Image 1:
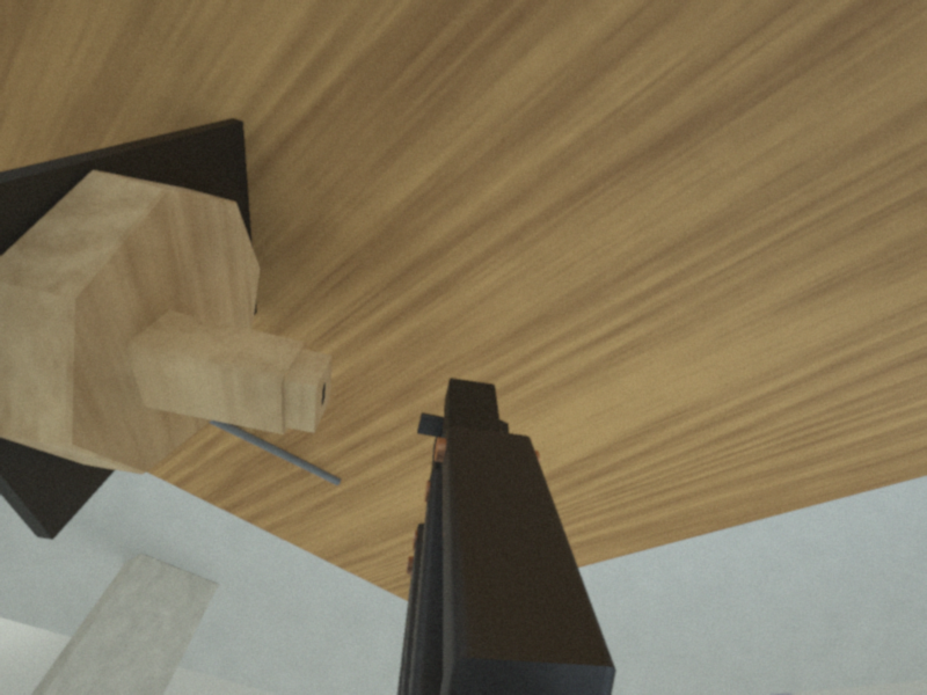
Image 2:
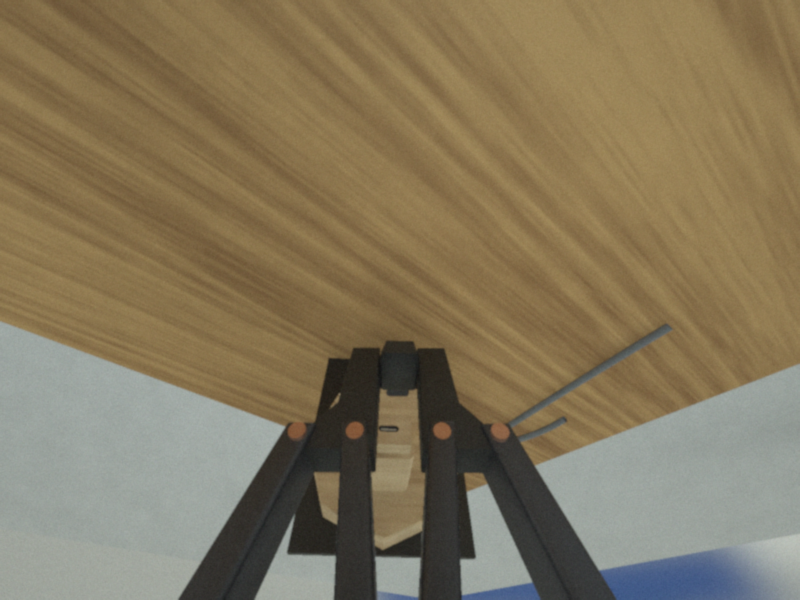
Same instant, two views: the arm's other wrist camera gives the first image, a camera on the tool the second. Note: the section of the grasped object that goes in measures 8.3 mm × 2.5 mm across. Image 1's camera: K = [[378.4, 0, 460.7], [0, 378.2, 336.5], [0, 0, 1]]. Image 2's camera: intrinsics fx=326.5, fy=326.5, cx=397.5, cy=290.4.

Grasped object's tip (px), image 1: (418, 423)
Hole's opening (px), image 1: (323, 394)
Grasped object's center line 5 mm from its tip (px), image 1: (435, 426)
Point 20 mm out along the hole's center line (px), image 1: (392, 409)
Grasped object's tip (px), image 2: (397, 393)
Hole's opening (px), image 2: (388, 428)
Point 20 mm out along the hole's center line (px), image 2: (391, 402)
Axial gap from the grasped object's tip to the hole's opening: 28.4 mm
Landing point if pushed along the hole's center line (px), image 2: (393, 432)
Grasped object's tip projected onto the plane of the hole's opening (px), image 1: (321, 402)

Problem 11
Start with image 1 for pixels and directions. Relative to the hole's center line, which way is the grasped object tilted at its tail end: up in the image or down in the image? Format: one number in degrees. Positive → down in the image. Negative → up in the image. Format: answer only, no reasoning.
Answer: -1

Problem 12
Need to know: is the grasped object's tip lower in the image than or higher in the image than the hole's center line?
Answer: Lower
